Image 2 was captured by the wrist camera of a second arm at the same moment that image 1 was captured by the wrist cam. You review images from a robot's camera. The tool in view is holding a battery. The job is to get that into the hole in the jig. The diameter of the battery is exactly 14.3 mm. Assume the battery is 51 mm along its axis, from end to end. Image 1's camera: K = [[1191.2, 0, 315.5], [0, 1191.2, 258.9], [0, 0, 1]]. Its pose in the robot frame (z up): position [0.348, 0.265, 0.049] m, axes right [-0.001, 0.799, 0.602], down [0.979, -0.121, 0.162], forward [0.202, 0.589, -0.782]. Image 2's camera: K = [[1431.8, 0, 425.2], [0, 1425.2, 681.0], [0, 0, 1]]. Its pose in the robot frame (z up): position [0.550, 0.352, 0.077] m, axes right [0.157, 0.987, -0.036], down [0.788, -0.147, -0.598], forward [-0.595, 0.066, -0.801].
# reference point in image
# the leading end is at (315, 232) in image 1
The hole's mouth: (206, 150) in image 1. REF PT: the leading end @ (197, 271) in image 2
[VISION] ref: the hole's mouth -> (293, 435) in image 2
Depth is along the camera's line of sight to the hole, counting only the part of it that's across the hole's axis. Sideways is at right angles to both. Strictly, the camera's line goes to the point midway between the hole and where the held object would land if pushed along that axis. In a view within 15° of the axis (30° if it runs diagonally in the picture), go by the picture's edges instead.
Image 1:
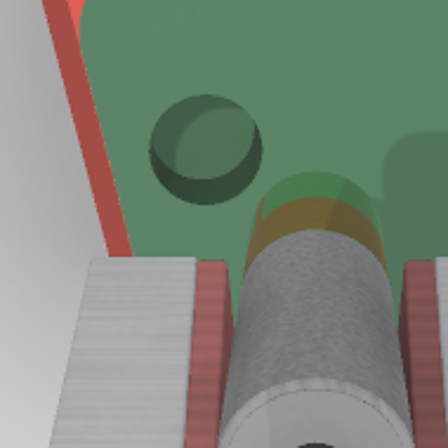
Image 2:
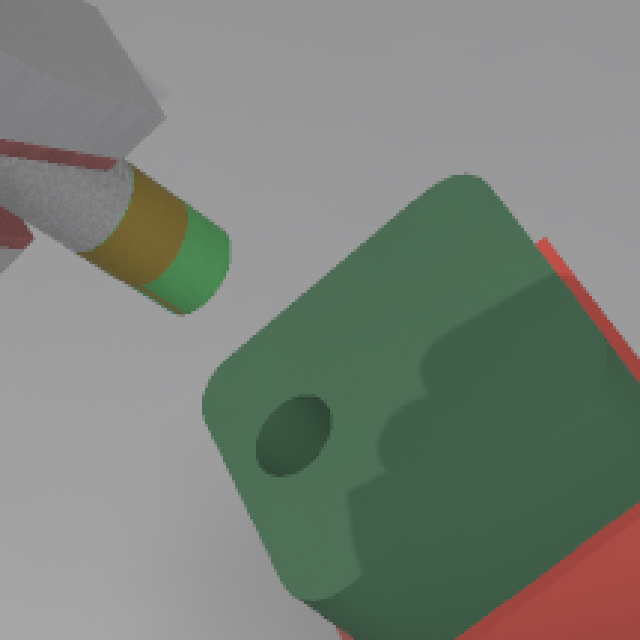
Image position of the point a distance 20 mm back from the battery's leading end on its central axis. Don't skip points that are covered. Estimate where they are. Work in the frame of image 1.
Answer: (315, 304)
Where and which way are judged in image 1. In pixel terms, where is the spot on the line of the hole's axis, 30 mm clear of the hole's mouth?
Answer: (217, 209)
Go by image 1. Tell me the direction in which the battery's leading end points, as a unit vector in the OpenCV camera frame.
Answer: [0.00, -0.36, 0.93]
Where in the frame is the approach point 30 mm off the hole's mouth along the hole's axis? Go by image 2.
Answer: (182, 340)
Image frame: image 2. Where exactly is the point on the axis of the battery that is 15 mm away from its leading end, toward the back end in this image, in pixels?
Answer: (120, 220)
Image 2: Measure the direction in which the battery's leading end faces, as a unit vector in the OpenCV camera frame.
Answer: [0.59, 0.26, 0.77]
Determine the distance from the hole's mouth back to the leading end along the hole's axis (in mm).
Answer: 39.4
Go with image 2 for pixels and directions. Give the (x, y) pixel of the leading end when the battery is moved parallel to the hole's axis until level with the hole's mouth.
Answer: (343, 406)
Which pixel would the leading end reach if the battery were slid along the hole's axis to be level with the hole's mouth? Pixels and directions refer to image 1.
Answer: (279, 150)
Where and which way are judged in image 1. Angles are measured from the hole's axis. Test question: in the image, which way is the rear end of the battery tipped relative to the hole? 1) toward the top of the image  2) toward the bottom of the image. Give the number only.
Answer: 2
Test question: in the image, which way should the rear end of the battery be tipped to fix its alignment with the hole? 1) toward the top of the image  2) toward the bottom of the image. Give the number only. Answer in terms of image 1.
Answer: 1
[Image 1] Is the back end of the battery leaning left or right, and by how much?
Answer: Left, 7°
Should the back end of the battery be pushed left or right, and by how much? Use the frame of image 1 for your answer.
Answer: Right, 7°
